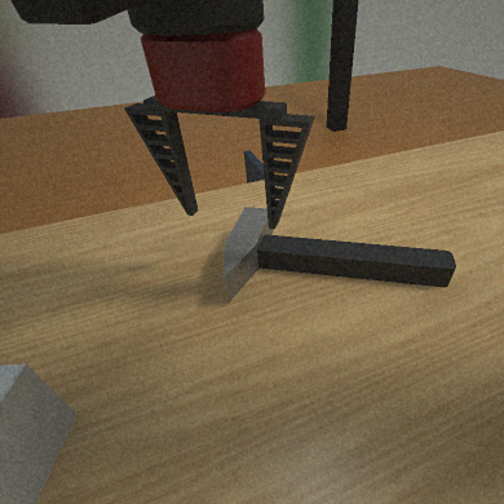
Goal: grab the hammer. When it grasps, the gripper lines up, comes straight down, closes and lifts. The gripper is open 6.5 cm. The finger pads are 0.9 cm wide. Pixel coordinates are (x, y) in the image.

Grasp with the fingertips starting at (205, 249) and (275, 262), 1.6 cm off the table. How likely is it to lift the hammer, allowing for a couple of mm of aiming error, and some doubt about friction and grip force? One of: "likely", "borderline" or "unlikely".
likely
